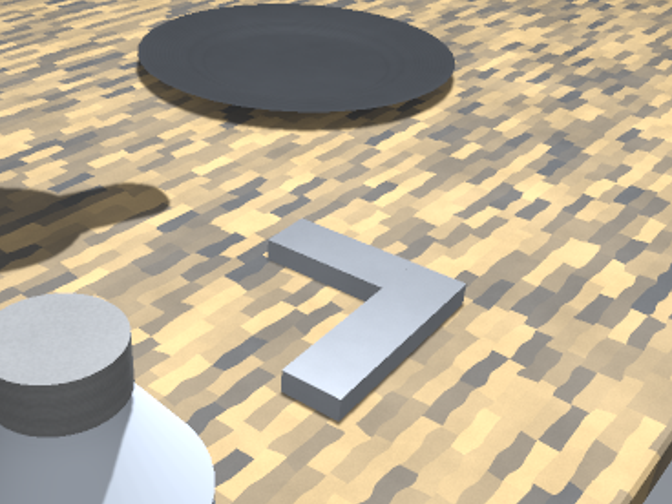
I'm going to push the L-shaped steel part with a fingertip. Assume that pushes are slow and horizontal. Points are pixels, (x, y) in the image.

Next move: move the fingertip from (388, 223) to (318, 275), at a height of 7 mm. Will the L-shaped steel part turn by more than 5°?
Yes
